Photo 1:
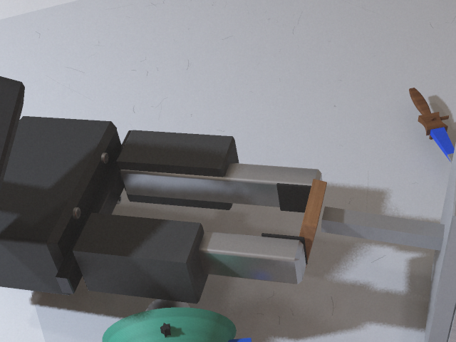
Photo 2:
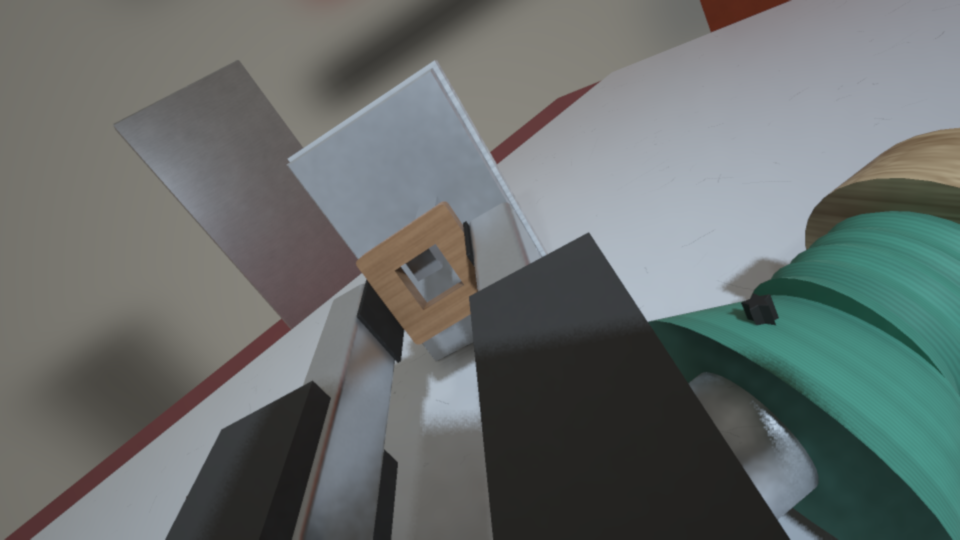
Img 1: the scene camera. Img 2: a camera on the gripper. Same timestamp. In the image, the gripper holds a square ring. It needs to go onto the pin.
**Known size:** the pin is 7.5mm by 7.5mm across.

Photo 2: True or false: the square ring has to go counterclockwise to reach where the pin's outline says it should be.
False.
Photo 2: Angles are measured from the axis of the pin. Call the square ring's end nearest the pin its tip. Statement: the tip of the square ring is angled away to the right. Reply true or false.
true
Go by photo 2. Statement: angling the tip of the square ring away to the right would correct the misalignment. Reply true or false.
false
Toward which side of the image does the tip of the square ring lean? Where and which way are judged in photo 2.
Right
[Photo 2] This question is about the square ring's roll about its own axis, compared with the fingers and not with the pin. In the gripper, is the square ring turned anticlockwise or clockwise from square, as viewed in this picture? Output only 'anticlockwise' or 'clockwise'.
anticlockwise
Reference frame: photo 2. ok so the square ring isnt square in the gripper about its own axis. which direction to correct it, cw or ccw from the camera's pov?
cw
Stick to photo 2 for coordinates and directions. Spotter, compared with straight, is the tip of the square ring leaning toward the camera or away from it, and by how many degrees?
Away from the camera, 7°
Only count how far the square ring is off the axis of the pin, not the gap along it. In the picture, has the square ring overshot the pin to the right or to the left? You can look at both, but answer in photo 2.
It has overshot to the right.
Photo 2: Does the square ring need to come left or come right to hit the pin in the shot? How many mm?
Left, 3 mm
